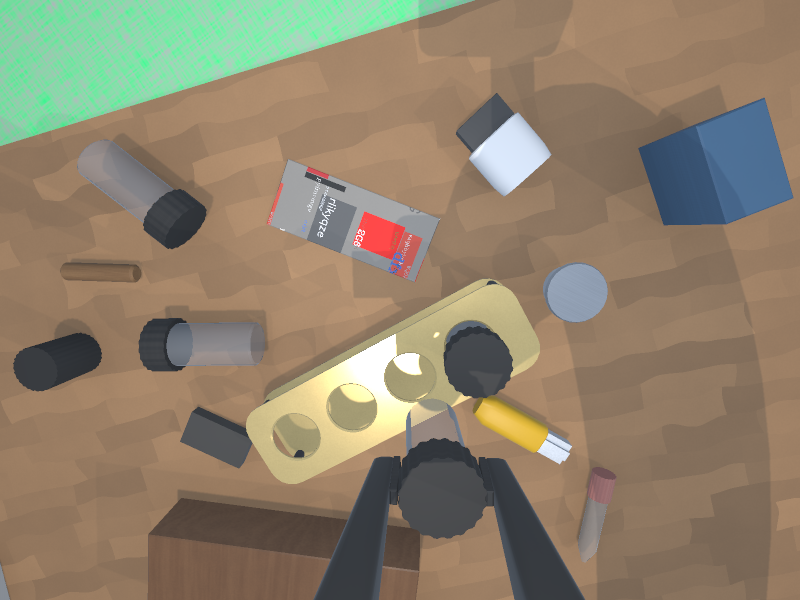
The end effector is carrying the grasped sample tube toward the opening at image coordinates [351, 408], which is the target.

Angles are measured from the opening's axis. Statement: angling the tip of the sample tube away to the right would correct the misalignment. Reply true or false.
true
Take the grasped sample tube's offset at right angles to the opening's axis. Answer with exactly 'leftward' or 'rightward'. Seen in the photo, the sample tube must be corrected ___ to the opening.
leftward
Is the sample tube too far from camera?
No
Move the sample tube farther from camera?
Yes
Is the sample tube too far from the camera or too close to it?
Too close to the camera, by 11.5 mm.
